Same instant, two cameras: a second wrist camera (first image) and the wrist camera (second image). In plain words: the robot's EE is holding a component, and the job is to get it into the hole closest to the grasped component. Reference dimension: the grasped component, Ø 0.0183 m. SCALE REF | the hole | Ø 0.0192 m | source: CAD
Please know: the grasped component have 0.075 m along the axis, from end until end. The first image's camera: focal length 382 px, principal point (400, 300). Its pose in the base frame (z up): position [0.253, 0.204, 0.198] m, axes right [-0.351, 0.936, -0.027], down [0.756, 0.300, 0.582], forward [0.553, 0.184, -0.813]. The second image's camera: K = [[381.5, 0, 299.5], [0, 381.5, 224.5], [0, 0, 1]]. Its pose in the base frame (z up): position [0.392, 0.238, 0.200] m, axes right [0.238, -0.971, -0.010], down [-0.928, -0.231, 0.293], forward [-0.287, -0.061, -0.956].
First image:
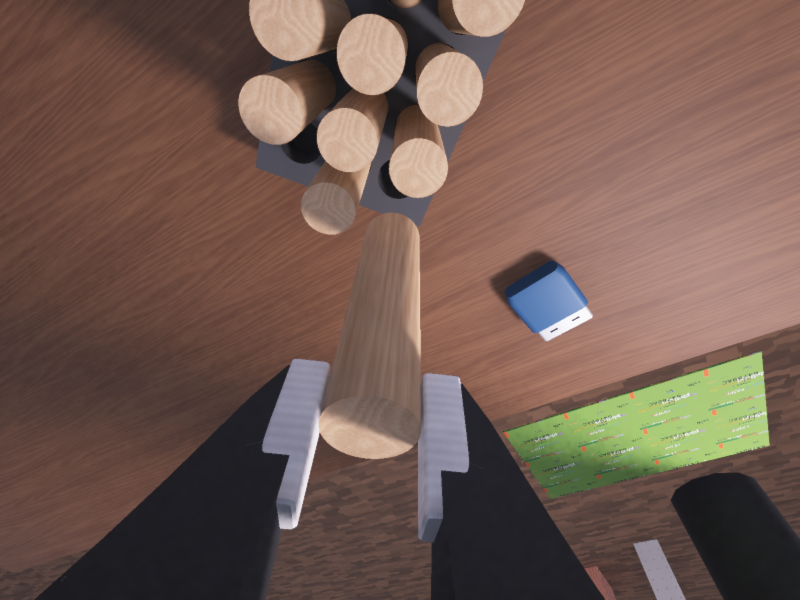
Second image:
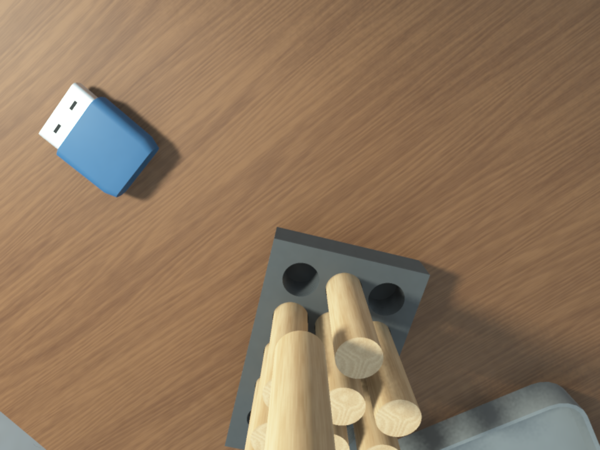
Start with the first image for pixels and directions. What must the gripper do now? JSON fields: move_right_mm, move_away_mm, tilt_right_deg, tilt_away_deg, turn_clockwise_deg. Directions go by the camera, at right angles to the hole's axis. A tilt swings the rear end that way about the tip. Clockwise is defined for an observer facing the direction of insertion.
{"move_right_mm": 0.2, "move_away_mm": 0.0, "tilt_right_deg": 1, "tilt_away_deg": 0, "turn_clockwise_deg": 0}
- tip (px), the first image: (392, 238)
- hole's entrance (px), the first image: (398, 179)
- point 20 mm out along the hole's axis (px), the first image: (396, 194)
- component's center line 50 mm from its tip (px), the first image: (380, 337)
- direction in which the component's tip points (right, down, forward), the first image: [0.04, -0.59, 0.81]
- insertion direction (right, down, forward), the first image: [0.03, -0.58, 0.81]
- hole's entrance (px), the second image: (300, 279)
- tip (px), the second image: (300, 352)
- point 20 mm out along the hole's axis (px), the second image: (300, 298)
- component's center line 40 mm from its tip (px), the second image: (300, 444)
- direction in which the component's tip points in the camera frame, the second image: [0.00, -0.28, 0.96]
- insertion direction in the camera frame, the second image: [0.01, -0.29, 0.96]
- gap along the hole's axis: 61.5 mm
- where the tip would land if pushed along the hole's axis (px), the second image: (301, 279)
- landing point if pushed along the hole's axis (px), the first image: (397, 179)
